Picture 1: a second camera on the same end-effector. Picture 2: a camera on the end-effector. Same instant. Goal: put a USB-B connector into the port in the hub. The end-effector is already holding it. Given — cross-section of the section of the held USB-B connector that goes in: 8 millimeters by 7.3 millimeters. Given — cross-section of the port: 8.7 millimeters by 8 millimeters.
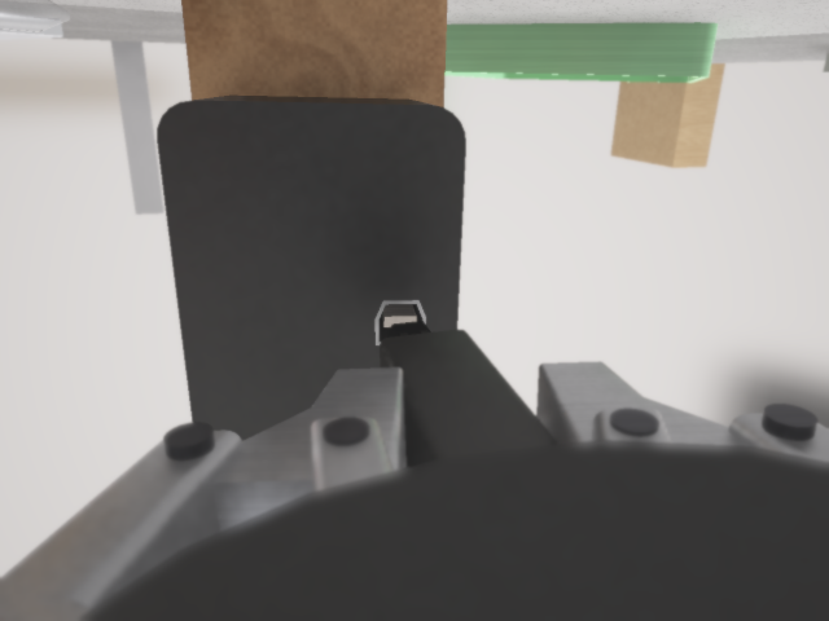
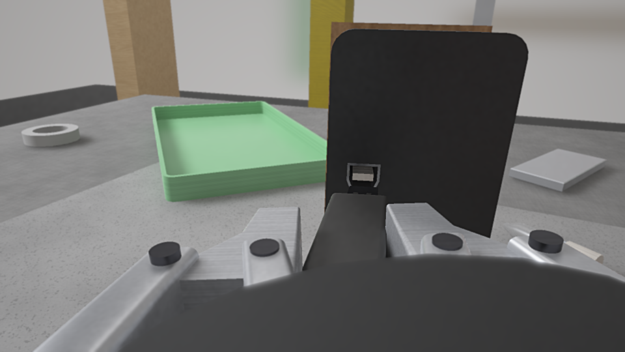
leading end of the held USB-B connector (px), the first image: (407, 340)
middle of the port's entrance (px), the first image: (400, 323)
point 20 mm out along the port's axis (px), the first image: (412, 366)
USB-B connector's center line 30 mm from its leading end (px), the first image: (457, 426)
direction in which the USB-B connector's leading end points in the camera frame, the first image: [-0.24, -0.35, 0.90]
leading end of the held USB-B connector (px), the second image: (363, 198)
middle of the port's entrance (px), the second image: (362, 178)
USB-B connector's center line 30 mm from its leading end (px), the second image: (351, 254)
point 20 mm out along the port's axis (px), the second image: (365, 205)
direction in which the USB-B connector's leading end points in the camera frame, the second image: [0.21, -0.35, 0.92]
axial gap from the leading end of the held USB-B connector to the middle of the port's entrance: 12.3 mm
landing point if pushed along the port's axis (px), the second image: (362, 182)
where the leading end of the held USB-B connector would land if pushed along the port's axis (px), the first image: (401, 316)

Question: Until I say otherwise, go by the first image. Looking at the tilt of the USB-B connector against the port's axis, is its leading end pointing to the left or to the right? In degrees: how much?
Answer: left, 6°

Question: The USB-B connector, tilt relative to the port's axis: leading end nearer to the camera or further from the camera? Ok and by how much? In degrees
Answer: nearer, 2°

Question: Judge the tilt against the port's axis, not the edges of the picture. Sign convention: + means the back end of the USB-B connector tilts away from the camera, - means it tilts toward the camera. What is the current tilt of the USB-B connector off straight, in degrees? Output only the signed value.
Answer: +2

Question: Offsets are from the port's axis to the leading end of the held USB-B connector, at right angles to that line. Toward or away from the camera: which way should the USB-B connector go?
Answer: Away from the camera

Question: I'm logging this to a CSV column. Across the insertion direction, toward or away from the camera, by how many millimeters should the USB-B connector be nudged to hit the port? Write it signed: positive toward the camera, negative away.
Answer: -1.3

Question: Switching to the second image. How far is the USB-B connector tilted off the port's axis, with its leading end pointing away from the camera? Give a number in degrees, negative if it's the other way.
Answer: 1

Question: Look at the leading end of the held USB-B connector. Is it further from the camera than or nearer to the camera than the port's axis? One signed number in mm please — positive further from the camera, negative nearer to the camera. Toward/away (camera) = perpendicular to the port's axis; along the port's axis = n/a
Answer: 1.4

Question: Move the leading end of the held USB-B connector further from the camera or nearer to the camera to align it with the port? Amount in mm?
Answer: nearer, 1.4 mm
